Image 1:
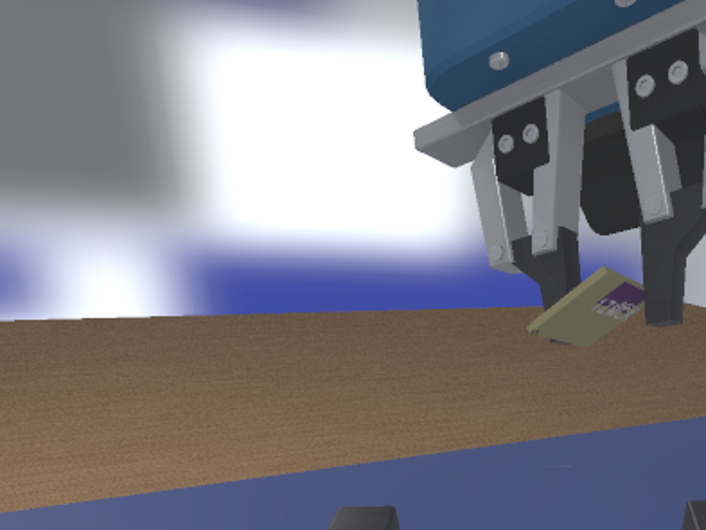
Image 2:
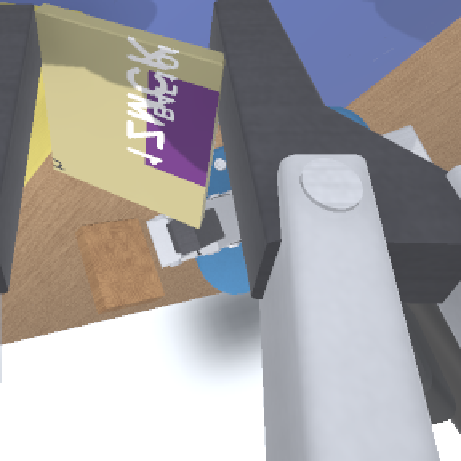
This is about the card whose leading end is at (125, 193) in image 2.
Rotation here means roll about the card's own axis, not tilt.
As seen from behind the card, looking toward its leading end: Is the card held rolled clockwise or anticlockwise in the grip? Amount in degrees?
clockwise, 25°
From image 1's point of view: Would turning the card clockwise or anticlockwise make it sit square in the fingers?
clockwise
